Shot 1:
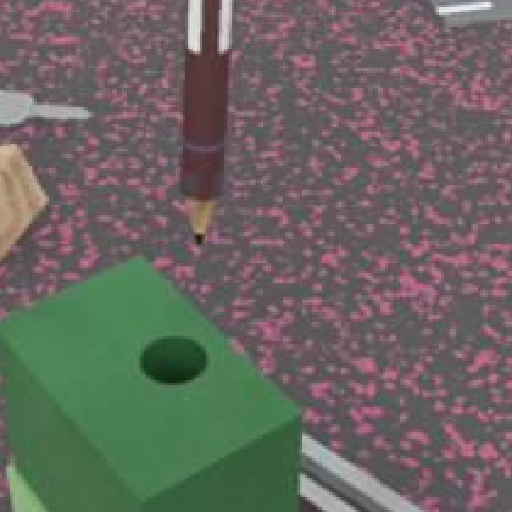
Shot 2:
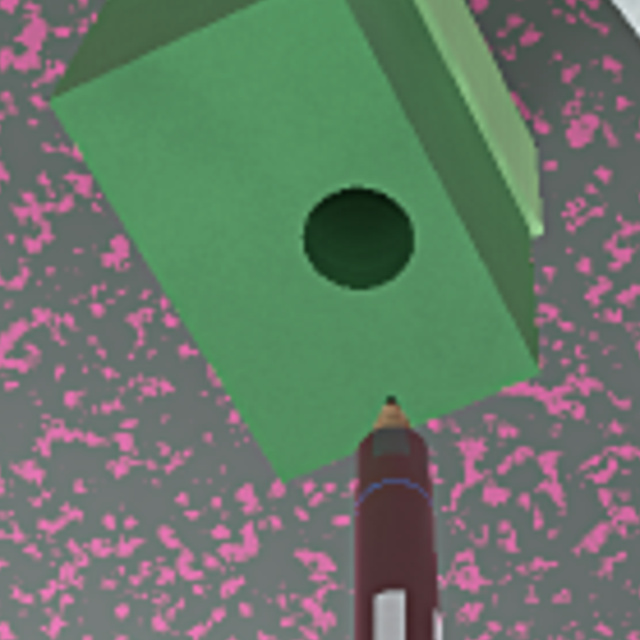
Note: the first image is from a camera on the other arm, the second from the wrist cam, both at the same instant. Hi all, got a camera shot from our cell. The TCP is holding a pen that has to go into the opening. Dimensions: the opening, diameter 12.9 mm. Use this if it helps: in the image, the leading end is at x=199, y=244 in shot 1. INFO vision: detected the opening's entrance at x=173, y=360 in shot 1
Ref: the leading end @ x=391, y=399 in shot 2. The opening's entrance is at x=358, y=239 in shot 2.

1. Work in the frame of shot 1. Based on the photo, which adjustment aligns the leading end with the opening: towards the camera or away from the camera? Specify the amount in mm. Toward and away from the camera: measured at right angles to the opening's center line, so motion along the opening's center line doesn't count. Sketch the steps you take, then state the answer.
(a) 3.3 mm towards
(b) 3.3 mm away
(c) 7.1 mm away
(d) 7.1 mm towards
Shot 1: leading end at x=199, y=244, opening at x=173, y=360
Shot 2: leading end at x=391, y=399, opening at x=358, y=239
Let g be the gap along the axis, d the offset away from shot 1's camera, and s the offset to the right in shot 1
s ≈ 5.2 mm
In shot 1 it looks 19.6 mm out along the axis: 0.71 g + 0.71 d - 0.01 s = 19.6
In shot 2 it looks 15.6 mm out along the axis: 0.41 g - 0.91 d - 0.01 s = 15.6
Solving: g = 30.9 mm, d = -3.3 mm
Answer: b
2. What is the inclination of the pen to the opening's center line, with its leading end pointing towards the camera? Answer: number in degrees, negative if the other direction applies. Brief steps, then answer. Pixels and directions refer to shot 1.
If it were straight, the pen would be seen about 50° from end-on
It's seen about 51° from end-on
Its rear end leans 51 - 50 = 1° away from the camera, so its leading end points towards the camera
Answer: 1
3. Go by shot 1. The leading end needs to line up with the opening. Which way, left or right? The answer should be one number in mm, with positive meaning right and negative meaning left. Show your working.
Leading end at x=199, y=244, opening at x=173, y=360
Gap along the axis ≈ 31.1 mm
Pushed straight in, it lands at x=201, y=371
Its miss has a component of 27.8 px right
Scale that way ≈ 5.32 px/mm
Offset = 27.8 / 5.32 = 5.2 mm
Answer: -5.2
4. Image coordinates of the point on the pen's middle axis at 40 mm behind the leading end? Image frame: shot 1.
x=207, y=40
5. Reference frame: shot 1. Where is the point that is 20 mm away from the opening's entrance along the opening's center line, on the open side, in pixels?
x=170, y=280
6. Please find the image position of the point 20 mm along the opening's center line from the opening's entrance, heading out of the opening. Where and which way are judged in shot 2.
x=349, y=315
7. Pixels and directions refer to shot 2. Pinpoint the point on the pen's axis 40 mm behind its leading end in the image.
x=397, y=628
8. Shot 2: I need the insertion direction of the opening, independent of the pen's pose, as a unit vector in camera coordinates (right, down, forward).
[-0.03, -0.45, 0.89]
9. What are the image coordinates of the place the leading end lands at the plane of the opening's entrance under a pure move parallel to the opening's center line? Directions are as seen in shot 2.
x=400, y=270
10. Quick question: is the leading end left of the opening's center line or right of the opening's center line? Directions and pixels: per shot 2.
right
